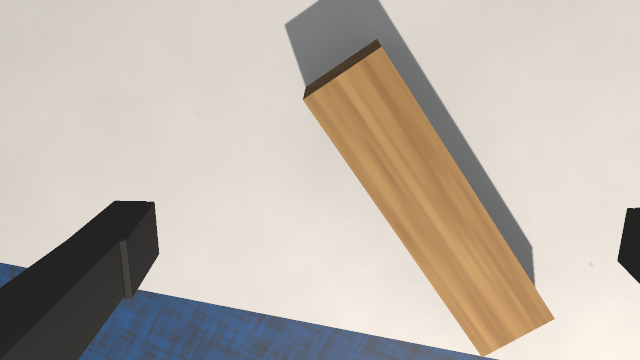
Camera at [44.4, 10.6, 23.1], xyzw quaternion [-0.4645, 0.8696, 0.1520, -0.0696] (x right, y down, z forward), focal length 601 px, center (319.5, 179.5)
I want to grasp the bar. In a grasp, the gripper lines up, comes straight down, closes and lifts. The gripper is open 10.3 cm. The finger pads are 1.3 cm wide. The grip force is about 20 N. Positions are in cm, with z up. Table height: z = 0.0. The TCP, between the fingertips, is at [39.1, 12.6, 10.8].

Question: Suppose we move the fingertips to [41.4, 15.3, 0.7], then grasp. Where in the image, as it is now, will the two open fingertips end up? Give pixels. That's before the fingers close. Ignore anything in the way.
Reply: [136, 112] and [407, 115]

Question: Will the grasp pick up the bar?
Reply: No
